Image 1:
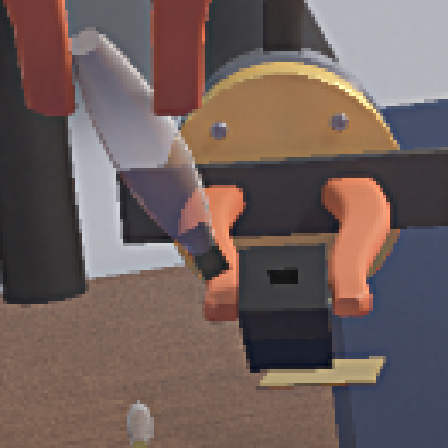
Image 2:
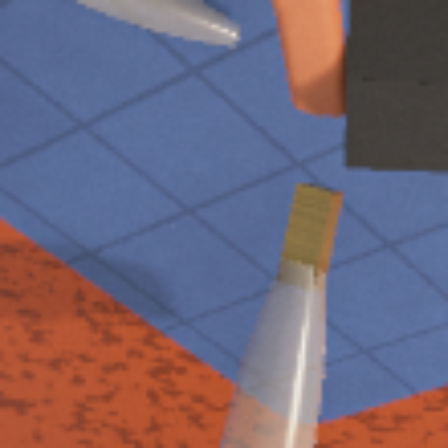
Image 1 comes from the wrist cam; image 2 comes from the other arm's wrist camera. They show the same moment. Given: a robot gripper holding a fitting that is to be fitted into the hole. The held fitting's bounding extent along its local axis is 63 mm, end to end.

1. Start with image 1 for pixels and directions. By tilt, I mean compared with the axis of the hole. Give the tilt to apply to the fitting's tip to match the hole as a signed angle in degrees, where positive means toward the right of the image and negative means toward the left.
-10°

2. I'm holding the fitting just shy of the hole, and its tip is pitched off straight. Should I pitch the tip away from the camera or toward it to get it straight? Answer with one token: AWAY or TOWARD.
AWAY

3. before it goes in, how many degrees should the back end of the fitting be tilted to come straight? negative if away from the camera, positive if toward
+2°

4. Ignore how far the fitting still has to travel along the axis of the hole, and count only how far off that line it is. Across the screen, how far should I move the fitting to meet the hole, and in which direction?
11.6 mm to the right

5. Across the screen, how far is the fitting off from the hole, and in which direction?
11.6 mm to the left

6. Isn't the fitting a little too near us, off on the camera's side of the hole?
No
